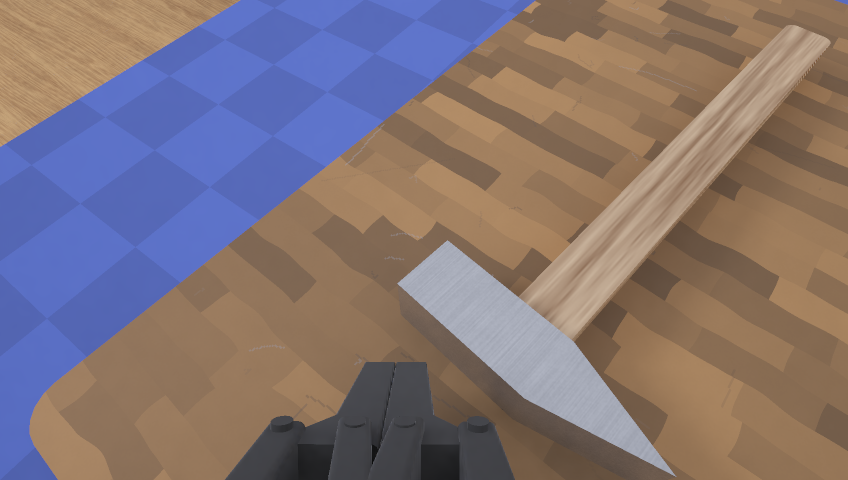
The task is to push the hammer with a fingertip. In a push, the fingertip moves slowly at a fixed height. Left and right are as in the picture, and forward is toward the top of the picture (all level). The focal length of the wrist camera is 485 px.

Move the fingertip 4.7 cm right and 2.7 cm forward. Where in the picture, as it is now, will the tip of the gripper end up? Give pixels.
(538, 311)

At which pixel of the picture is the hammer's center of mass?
(536, 317)

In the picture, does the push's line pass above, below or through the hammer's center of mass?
Through it

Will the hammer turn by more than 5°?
No.

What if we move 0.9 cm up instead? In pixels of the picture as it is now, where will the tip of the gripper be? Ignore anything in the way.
(394, 384)

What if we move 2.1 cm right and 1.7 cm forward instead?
(461, 339)

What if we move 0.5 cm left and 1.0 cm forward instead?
(381, 360)

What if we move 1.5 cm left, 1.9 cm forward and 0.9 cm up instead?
(348, 320)
